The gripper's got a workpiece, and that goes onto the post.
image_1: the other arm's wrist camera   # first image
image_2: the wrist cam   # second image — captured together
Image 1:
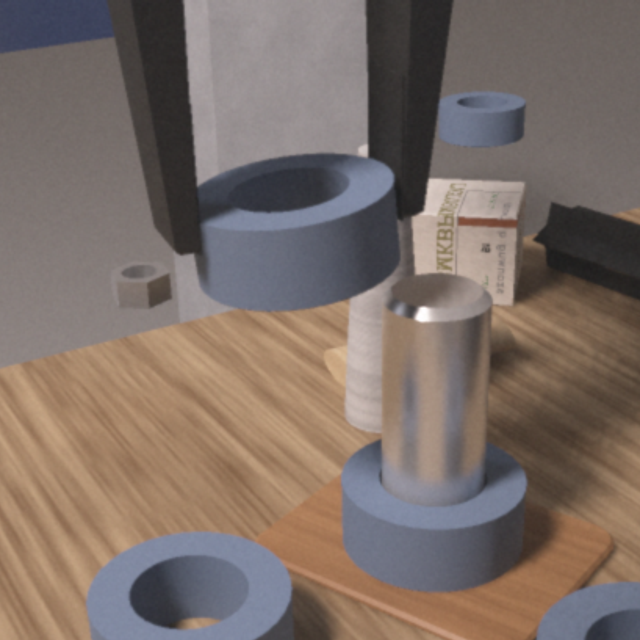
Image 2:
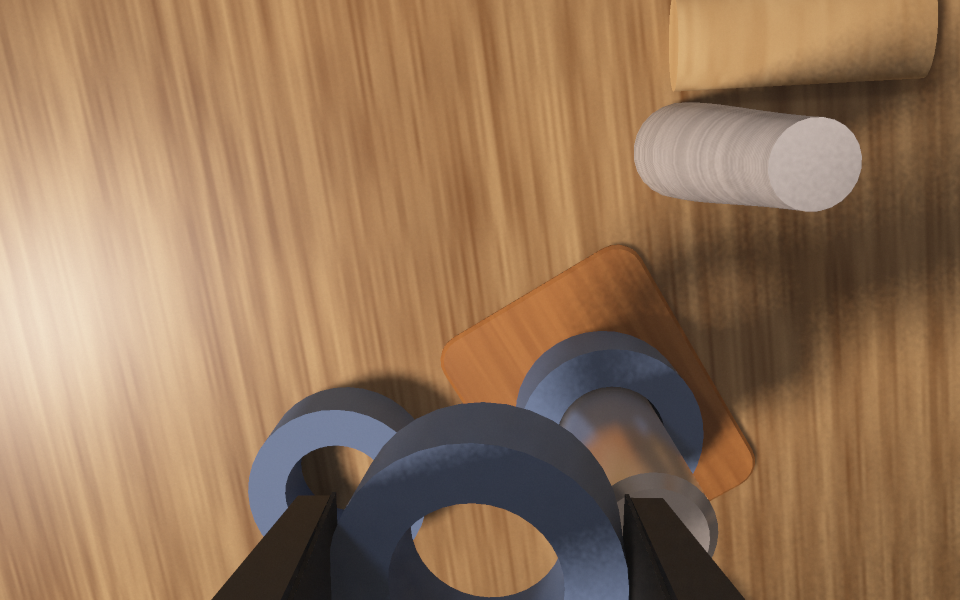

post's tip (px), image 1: x=437, y=290
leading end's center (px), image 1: x=299, y=266
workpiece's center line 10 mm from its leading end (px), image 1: x=292, y=221
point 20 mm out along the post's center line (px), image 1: x=439, y=199
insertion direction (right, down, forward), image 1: [0.05, 0.89, 0.45]
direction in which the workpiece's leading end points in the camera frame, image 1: [0.14, 0.87, 0.48]
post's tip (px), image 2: x=653, y=541
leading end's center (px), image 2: x=486, y=527
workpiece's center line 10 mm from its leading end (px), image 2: x=480, y=560
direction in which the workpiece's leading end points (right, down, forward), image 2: [0.10, -0.21, 0.97]
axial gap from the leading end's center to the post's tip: 8.0 mm
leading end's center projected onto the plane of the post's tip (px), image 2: x=486, y=504
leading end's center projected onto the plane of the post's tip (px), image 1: x=300, y=302
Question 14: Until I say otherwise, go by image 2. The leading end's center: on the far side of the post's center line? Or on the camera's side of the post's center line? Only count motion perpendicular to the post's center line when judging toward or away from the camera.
camera's side
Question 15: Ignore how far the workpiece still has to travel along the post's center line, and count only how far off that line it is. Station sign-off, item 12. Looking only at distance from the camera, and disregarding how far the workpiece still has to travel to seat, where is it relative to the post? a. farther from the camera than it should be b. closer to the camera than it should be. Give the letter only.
b
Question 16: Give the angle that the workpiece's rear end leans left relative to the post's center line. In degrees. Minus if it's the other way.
6
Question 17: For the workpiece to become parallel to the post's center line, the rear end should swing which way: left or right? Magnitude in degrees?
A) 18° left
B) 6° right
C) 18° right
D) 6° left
B
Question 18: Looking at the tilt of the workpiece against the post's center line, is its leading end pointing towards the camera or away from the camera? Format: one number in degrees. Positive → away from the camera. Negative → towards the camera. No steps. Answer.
1
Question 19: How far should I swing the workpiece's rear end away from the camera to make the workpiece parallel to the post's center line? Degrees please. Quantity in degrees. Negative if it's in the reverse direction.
1
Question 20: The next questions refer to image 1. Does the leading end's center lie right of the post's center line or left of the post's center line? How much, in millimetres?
28.7 mm left
